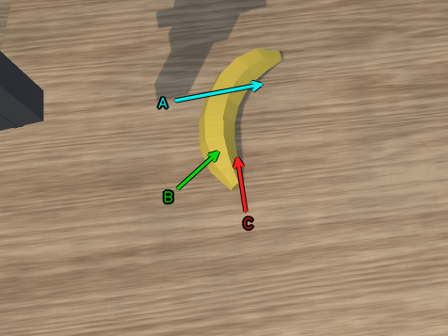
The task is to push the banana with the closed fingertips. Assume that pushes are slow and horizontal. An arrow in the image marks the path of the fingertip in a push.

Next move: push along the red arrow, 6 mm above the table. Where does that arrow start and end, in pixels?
From (245, 210) to (237, 158)

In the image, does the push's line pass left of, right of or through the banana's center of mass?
Through it

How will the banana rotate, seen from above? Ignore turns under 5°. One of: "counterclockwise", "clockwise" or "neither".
neither
